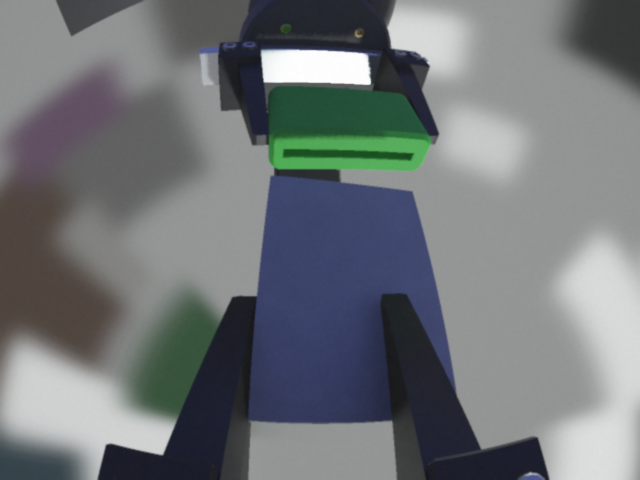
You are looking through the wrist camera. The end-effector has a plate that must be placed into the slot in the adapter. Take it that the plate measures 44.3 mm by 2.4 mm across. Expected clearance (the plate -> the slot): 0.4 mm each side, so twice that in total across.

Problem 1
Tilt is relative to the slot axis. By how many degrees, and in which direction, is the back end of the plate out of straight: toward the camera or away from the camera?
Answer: 4°, toward the camera
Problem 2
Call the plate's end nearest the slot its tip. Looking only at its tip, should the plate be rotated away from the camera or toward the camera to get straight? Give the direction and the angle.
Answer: Toward the camera, 4°
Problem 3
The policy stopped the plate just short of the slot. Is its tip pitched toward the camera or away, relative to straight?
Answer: Its tip is pitched away from the camera.
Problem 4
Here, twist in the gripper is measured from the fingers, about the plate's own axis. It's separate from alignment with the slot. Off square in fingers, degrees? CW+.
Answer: +9°
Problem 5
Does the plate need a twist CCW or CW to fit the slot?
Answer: It needs a 2° twist CCW.
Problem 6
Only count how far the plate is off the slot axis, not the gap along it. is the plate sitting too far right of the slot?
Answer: no
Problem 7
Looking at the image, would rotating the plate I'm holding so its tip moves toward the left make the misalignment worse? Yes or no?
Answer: No
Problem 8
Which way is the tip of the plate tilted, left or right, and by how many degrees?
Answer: Right, 6 degrees
